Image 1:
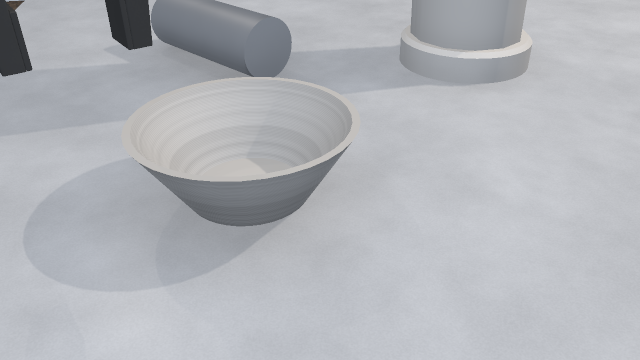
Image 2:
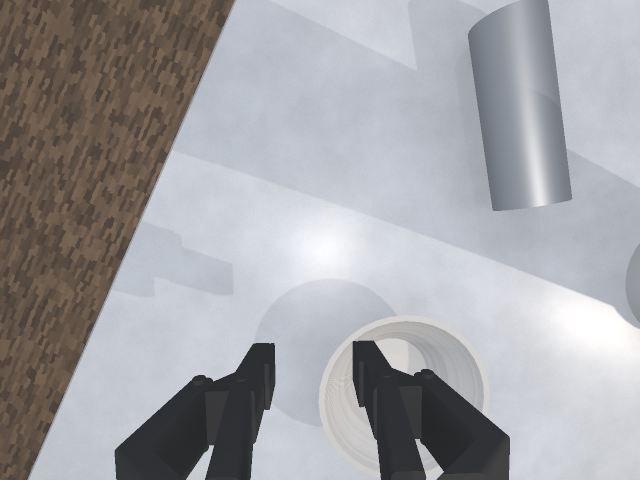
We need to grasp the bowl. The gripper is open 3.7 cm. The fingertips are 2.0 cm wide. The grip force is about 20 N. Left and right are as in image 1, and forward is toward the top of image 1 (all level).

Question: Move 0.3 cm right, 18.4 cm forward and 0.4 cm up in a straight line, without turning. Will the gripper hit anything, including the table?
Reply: No
